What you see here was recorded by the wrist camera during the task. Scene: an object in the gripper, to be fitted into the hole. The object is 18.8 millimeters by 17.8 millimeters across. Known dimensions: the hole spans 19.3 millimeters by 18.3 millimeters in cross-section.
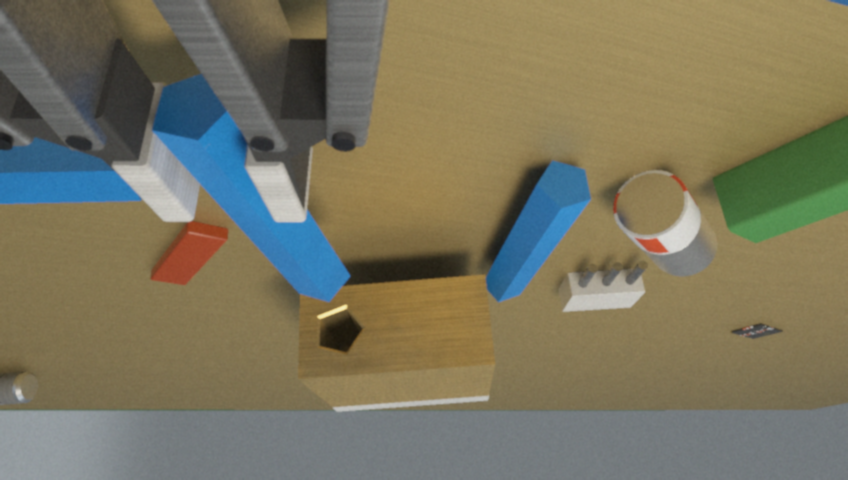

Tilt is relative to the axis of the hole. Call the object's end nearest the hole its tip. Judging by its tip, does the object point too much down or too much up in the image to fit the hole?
down
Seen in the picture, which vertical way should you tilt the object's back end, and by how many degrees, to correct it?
Down, 1.8°
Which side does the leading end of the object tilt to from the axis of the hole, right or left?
right
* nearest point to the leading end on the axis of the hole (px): [313, 292]
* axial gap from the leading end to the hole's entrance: 46.7 mm
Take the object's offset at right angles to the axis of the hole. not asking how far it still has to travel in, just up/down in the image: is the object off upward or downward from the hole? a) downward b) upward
b
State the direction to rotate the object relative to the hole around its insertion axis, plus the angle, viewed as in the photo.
counterclockwise, 4.1°
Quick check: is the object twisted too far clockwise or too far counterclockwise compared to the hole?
clockwise
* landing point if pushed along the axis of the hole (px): [346, 316]
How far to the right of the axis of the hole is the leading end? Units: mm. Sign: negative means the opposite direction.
3.1
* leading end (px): [323, 277]
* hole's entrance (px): [338, 330]
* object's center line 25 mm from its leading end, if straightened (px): [305, 248]
